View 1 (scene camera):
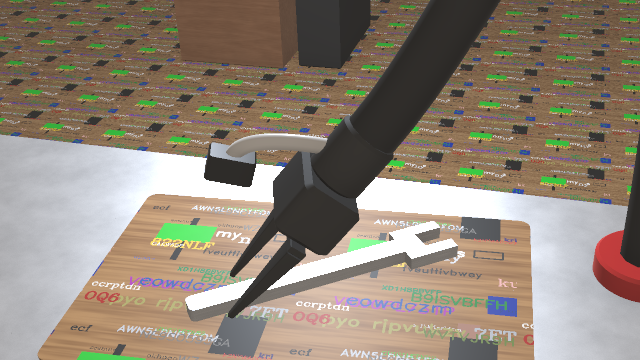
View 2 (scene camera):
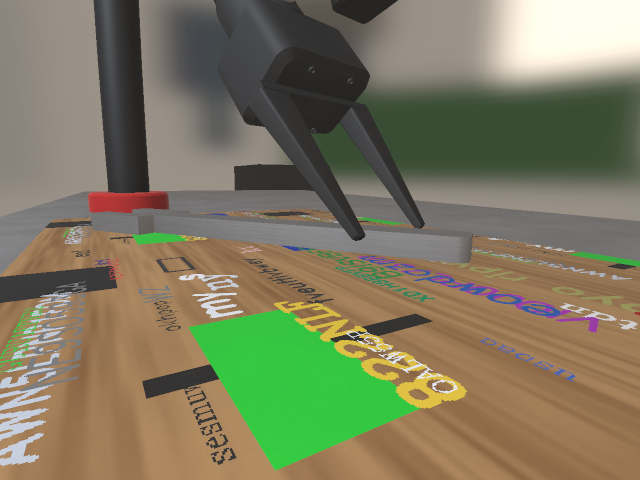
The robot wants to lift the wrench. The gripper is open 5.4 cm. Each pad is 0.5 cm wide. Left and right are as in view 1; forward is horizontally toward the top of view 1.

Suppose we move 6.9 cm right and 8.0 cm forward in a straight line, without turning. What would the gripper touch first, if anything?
The wrench
